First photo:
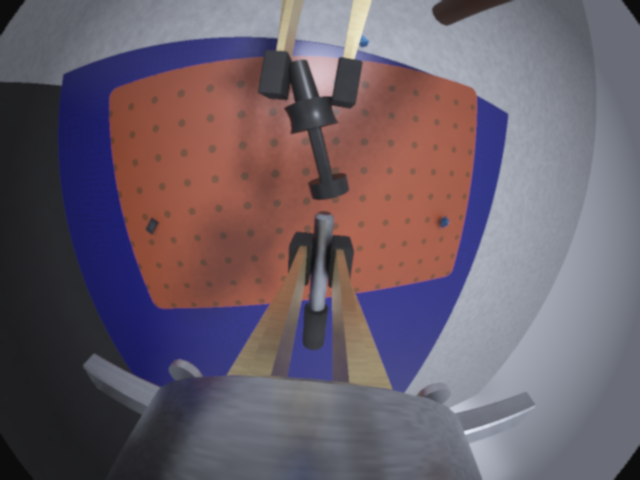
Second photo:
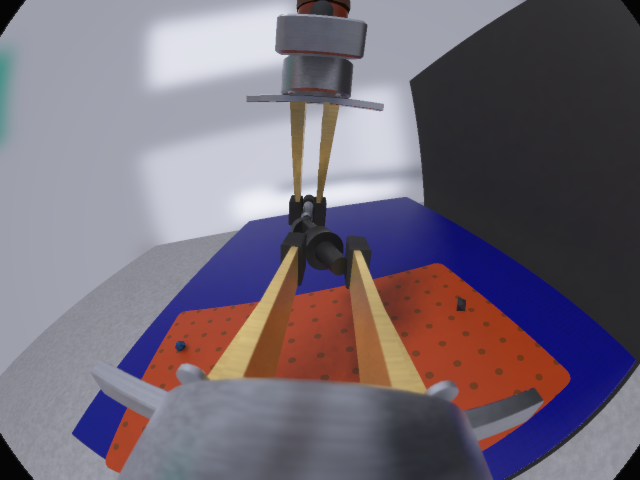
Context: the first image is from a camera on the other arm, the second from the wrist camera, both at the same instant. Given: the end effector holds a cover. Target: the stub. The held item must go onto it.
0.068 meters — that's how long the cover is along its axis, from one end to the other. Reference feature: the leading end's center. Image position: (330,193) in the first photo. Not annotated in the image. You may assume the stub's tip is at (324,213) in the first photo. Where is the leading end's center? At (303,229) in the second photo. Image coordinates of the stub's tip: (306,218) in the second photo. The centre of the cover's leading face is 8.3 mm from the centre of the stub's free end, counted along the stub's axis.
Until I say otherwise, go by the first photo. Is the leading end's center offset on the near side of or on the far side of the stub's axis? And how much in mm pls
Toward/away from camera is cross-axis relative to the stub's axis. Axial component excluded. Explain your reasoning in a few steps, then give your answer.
The first photo: leading end at (330,193), stub at (324,213)
The second photo: leading end at (303,229), stub at (306,218)
Let g be the gap along the axis, d the offset away from the first photo's camera, and s the offset to the right in the first photo
s ≈ 2.1 mm
In the first photo it looks 10.0 mm out along the axis: 0.94 g + 0.33 d = 10.0
In the second photo it looks 8.3 mm out along the axis: 0.22 g + 0.97 d + 0.07 s = 8.3
Solving: g = 8.4 mm, d = 6.5 mm
Answer: 6.5 mm to the far side
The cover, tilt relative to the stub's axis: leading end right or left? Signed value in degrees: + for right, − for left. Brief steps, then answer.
Leading end at (330,193)
50 mm back along its center line: (306,95)
If it were straight, that would be at (340,93)
The difference has a component of 33.5 px left
At about 2.14 px/mm, that's 33.5 / 2.14 = 15.7 mm
Its tail end leans asin(15.7 / 50) = 18° that way, so its leading end points right
Answer: 18
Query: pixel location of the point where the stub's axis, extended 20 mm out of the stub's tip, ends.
(328,172)
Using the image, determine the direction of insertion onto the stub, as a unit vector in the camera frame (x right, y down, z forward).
[-0.08, 0.91, 0.42]
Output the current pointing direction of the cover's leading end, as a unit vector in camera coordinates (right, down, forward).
[0.23, 0.89, 0.40]
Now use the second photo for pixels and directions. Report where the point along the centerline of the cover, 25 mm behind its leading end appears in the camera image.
(313,240)
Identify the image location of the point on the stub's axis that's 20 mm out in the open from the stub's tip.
(305,225)
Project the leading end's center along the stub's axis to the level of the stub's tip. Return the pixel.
(303,226)
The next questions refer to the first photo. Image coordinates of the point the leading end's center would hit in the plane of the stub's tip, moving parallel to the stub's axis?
(329,209)
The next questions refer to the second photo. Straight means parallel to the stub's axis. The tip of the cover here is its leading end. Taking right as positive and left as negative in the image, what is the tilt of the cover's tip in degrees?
-18°
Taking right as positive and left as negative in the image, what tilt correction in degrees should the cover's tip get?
18°
